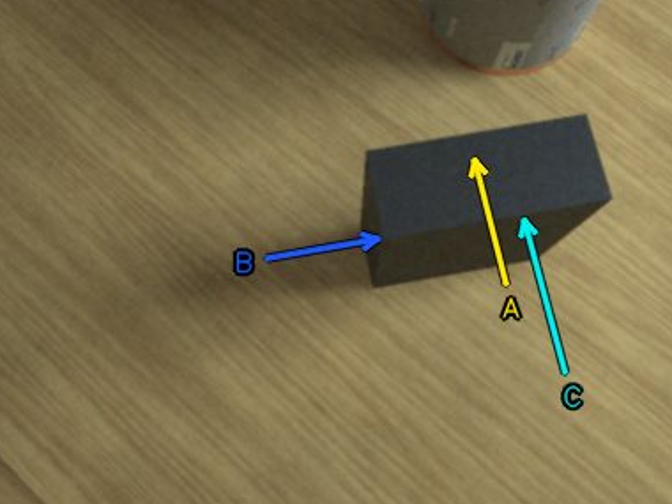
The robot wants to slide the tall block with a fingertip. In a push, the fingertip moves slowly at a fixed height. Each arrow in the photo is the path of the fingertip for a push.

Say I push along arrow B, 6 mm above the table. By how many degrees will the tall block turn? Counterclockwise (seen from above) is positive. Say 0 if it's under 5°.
0
